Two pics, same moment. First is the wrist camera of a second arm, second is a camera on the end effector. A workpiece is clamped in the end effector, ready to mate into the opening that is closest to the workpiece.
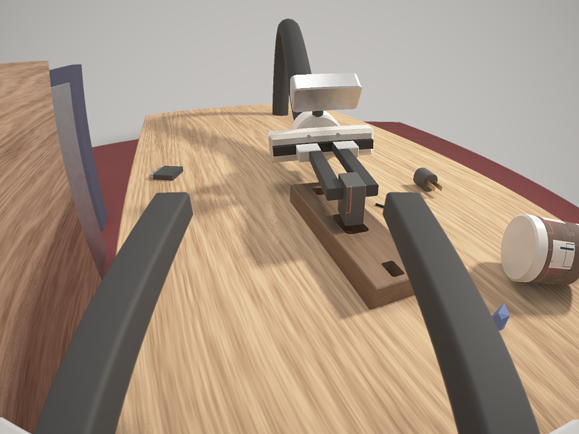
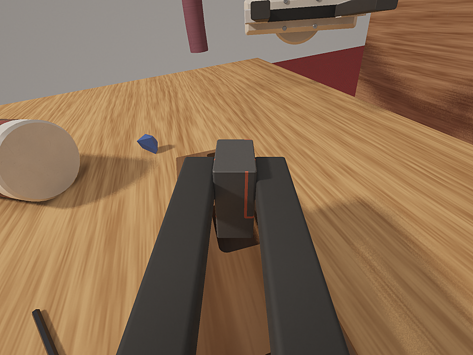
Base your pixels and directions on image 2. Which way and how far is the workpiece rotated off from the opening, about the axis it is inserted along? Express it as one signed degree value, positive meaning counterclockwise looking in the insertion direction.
-13°

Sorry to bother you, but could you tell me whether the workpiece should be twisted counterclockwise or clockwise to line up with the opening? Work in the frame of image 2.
Counterclockwise

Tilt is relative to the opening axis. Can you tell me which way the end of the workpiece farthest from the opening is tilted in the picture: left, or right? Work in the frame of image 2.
Right

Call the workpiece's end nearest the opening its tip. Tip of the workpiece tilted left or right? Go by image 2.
Left

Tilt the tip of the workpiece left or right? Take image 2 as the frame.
Right

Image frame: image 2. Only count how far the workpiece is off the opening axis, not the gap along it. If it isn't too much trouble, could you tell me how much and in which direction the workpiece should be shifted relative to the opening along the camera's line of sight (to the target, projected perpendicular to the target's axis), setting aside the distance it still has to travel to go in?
1.4 mm away from the camera

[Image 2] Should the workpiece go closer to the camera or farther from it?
Farther

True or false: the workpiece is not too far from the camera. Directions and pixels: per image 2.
True
